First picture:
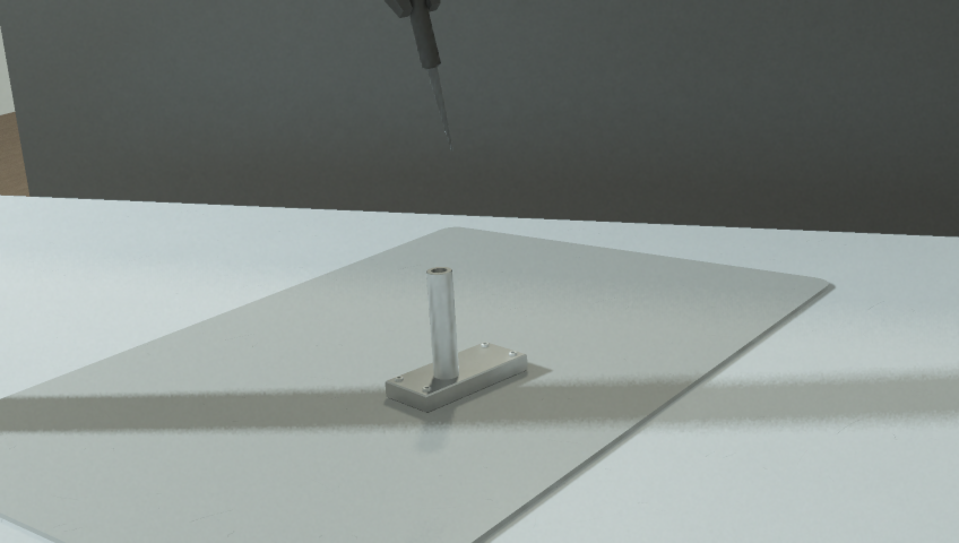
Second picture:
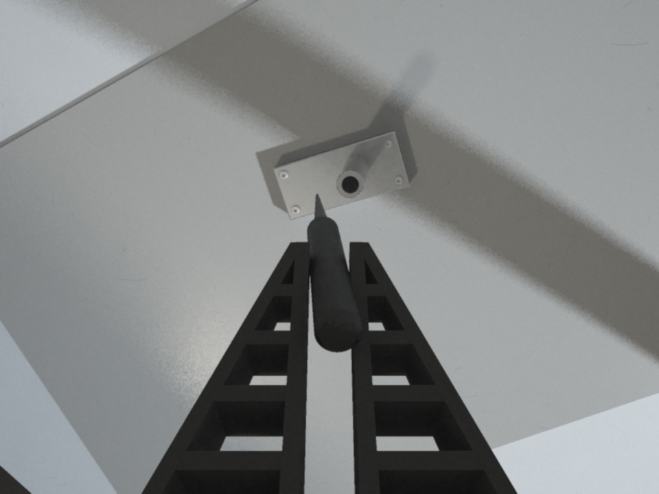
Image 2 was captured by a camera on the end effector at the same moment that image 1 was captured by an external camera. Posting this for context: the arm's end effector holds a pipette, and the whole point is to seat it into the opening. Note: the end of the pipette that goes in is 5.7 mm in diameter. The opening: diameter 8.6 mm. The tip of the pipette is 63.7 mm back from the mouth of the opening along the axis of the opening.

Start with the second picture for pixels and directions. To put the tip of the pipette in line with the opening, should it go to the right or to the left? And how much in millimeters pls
8.4 mm right

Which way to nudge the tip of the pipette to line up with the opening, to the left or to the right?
right

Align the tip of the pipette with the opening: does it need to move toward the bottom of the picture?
yes

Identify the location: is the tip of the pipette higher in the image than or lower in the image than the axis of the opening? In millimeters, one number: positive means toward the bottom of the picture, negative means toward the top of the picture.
-7.7

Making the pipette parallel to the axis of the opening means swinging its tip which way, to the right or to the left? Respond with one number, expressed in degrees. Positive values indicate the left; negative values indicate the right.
-9

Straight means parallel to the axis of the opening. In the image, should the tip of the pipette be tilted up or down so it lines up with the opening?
down

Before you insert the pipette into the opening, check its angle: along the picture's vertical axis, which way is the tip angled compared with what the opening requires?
Up
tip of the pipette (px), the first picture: (452, 150)
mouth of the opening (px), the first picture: (439, 270)
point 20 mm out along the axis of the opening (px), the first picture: (436, 233)
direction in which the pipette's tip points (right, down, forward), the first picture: [0.22, 0.92, 0.31]
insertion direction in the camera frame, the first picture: [0.06, 0.95, 0.29]
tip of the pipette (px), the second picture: (317, 195)
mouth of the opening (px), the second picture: (350, 184)
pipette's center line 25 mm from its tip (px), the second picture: (320, 213)
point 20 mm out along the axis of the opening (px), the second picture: (347, 192)
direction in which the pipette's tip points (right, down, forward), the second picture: [-0.06, -0.34, 0.94]
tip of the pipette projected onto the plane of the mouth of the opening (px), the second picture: (333, 168)
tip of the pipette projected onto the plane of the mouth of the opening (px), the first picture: (459, 271)

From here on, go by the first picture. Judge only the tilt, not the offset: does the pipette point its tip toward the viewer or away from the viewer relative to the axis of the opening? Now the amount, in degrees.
1° away

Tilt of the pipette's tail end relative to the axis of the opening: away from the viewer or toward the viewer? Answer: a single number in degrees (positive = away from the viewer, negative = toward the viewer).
-1

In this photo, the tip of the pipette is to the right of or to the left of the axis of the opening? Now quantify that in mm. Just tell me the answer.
10.8 mm right

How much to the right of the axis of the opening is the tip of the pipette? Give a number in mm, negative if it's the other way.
10.8
